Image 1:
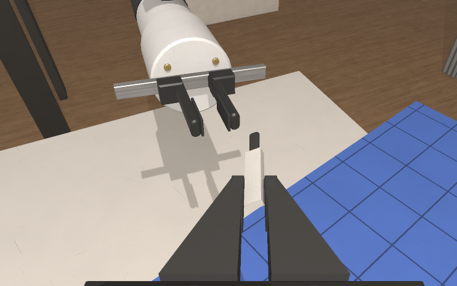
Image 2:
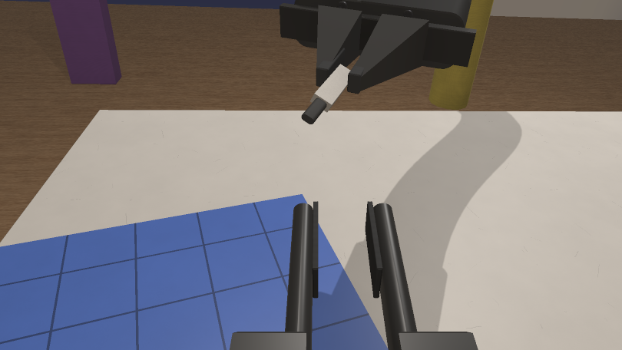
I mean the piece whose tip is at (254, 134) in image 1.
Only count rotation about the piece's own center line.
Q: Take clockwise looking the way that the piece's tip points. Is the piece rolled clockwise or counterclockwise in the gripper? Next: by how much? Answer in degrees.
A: Counterclockwise, 25°
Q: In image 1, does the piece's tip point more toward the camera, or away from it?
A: Away
